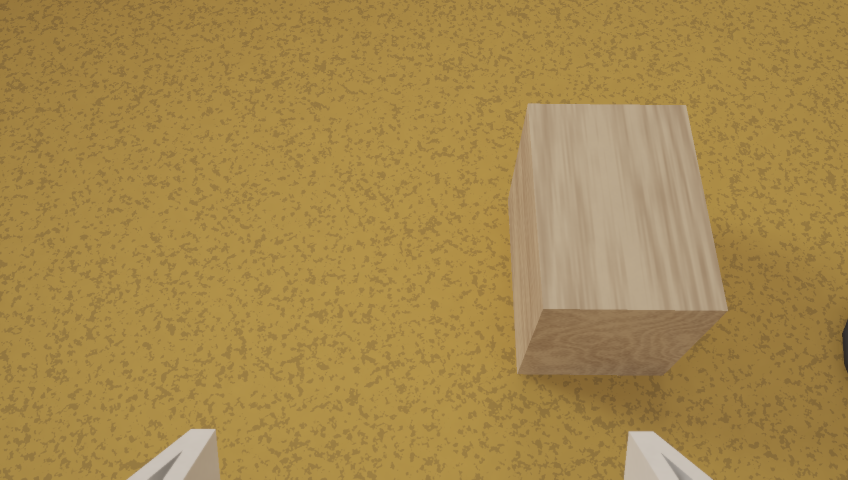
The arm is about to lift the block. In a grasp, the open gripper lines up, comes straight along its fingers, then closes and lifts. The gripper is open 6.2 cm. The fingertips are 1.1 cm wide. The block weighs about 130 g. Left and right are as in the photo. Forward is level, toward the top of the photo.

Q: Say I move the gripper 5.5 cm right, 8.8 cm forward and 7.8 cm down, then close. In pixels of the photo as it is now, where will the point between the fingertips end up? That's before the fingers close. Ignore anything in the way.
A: [600, 216]

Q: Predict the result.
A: It's held firmly, and lifts cleanly.
